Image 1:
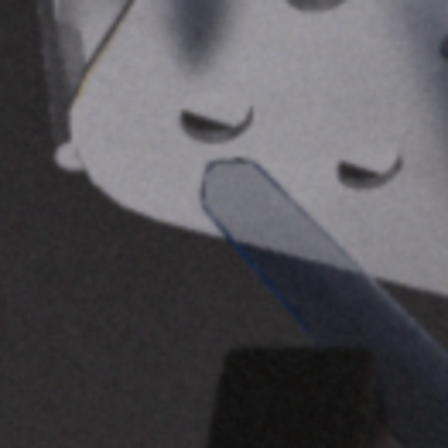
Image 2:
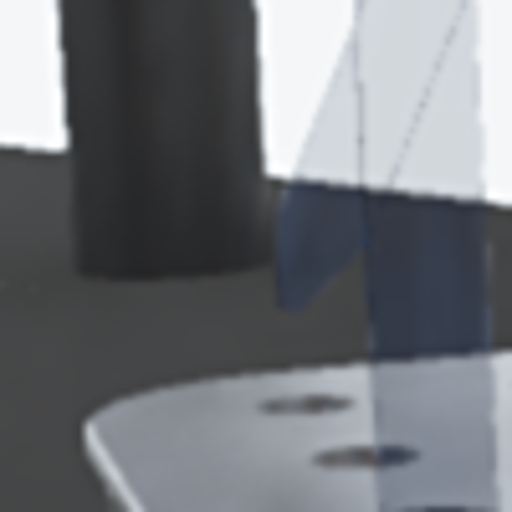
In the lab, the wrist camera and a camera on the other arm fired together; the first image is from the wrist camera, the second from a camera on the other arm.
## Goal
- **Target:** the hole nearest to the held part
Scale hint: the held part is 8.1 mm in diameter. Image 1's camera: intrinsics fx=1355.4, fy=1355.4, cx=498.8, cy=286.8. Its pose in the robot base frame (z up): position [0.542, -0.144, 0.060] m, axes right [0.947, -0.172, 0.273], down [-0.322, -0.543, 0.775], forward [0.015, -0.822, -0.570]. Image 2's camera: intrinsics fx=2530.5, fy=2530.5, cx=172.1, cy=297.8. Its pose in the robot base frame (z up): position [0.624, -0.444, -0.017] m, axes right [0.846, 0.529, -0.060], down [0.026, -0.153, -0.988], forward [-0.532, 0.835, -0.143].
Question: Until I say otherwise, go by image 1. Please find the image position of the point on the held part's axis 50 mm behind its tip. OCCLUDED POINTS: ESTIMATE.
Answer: (404, 376)

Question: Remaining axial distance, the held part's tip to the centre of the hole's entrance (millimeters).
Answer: 8.0 mm

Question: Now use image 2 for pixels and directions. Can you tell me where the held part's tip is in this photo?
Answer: (288, 310)

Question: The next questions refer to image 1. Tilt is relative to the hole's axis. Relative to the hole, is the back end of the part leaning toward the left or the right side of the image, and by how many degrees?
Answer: Toward the right side, 15 degrees

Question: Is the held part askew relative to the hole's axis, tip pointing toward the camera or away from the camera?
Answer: away

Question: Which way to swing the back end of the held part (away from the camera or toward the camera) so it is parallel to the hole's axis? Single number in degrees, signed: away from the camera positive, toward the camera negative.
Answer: 22

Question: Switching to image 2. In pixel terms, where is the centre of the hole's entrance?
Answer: (306, 404)

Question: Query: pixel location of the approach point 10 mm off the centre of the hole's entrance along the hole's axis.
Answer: (299, 288)

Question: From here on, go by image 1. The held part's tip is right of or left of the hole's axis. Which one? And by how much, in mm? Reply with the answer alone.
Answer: left, 1.6 mm

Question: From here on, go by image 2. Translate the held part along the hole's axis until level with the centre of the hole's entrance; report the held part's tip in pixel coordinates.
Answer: (293, 402)

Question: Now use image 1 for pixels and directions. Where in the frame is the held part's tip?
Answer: (213, 168)

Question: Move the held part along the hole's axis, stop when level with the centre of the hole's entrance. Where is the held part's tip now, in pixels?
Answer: (202, 119)

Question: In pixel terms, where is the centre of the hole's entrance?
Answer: (216, 117)
